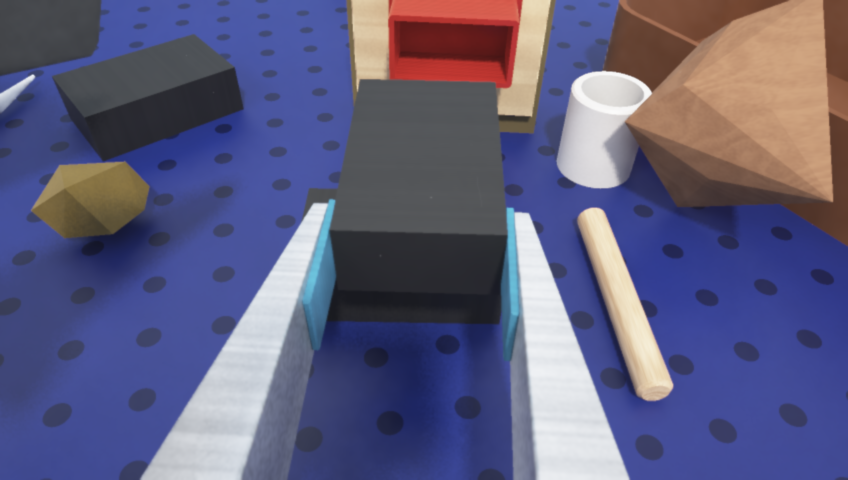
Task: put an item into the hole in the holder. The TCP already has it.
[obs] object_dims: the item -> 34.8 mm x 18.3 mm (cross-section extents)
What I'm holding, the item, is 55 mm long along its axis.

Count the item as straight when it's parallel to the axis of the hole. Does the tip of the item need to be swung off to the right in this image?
Yes.

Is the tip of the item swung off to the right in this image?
No.

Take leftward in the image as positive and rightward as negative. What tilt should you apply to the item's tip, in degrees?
-2°

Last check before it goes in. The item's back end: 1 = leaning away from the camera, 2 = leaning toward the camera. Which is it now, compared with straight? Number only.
1

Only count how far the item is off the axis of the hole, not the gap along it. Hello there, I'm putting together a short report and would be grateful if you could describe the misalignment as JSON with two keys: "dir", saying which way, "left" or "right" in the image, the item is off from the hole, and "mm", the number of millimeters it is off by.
{"dir": "left", "mm": 5.5}
